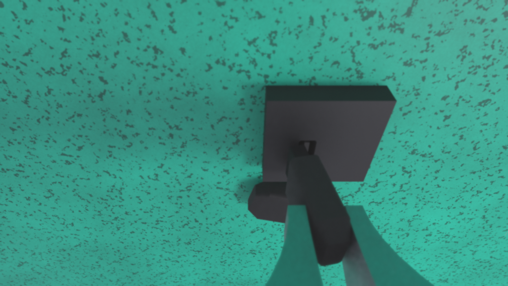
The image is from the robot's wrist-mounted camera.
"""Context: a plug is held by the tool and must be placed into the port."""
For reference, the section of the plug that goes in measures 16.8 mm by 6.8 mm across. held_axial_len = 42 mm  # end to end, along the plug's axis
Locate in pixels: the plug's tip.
(294, 159)
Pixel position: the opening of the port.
(305, 155)
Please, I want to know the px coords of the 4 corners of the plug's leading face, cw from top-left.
(288, 146), (305, 144), (300, 171), (285, 174)
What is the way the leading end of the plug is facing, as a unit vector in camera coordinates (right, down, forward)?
[-0.19, -0.66, 0.72]
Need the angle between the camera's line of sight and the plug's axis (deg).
49.7
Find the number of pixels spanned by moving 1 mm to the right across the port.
2.4
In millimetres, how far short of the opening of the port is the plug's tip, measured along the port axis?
2.4 mm
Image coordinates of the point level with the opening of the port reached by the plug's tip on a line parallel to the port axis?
(294, 155)
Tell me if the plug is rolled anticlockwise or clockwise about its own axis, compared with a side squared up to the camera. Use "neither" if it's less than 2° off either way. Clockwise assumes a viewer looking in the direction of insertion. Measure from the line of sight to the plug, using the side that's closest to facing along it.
Clockwise
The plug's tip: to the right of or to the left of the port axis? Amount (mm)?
4.7 mm left
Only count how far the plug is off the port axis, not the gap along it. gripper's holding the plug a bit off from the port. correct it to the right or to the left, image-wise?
to the right
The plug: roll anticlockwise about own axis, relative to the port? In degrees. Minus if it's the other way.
0.0
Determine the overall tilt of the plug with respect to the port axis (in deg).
10.7
